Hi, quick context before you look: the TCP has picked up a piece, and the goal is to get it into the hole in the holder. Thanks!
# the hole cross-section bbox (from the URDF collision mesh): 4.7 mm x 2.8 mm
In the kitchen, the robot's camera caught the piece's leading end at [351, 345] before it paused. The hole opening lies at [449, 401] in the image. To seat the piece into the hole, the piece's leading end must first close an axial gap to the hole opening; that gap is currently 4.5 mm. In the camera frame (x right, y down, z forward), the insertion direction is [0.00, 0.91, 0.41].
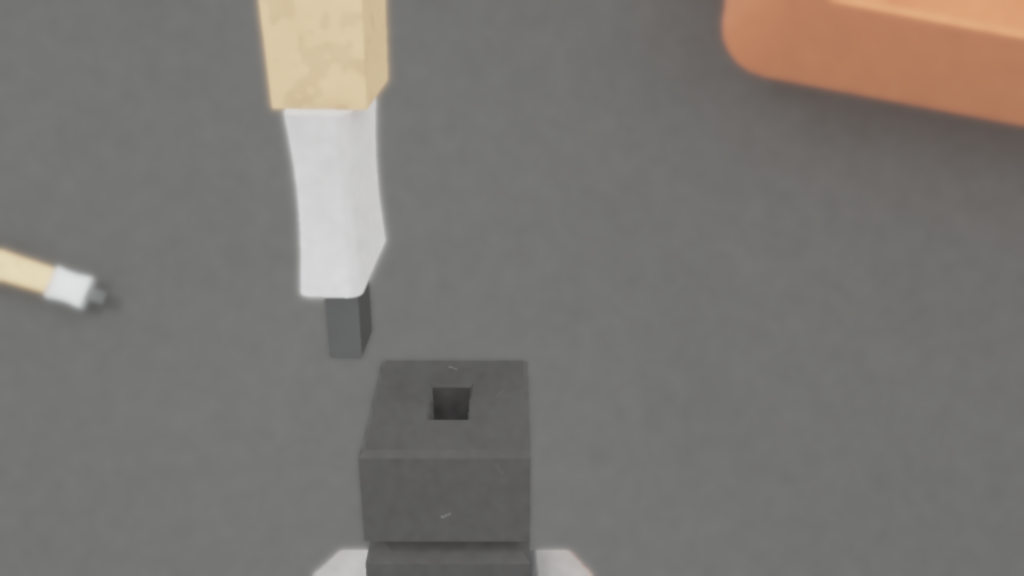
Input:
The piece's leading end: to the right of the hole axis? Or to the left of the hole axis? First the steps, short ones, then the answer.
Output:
Tip at [351, 345], hole at [449, 401]
Gap along the axis ≈ 4.5 mm
Pushed straight in, it lands at [355, 400]
Its miss has a component of 94.1 px left
Scale that way ≈ 13.94 px/mm
Offset = 94.1 / 13.94 = 6.8 mm
=> left

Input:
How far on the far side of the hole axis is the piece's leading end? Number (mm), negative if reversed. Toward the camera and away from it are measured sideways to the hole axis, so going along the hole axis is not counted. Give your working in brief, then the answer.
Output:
Tip at [351, 345], hole at [449, 401]
Gap along the axis ≈ 4.5 mm
Pushed straight in, it lands at [355, 400]
Its miss has a component of 6.9 px to the far side
Scale that way ≈ 7.08 px/mm
Offset = 6.9 / 7.08 = 1.0 mm
=> 1.0

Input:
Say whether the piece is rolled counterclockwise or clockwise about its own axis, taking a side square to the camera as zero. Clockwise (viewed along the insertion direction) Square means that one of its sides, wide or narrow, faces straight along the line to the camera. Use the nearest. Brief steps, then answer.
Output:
Across its tip, its midline runs from [335, 345] to [367, 346]
Square to the camera, that would run from [335, 347] to [367, 344]
So it's rolled about 13° clockwise
=> clockwise

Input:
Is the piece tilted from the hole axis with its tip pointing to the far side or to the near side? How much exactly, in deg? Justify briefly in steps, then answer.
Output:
If it were straight, the piece would be seen about 63° from end-on
It's seen about 63° from end-on
Its tail end leans 63 - 63 = 0°
=> 0 degrees

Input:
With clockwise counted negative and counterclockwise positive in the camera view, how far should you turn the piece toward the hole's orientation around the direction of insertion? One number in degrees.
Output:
+3°

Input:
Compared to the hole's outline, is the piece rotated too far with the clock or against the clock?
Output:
with

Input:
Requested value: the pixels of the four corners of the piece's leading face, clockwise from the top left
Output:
[341, 332], [372, 332], [362, 360], [329, 359]

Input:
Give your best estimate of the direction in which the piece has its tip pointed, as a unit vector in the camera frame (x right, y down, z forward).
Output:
[0.00, 0.91, 0.41]

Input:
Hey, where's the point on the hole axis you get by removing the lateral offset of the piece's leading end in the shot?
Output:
[448, 346]

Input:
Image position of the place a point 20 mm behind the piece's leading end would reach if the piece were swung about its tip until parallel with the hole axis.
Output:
[330, 61]
